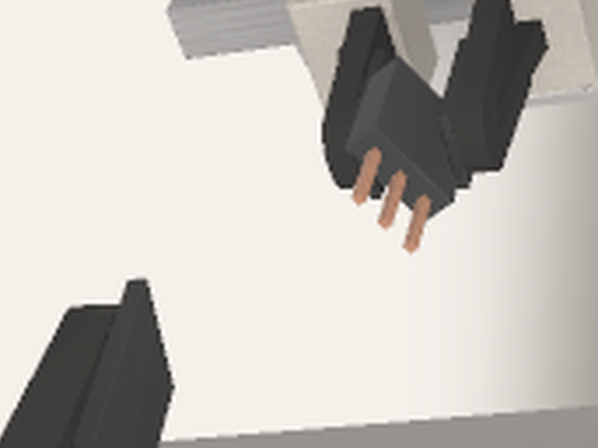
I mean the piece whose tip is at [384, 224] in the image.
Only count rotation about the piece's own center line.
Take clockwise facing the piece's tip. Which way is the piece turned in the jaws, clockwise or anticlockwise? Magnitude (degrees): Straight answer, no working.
anticlockwise, 28°
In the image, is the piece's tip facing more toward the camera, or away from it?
toward
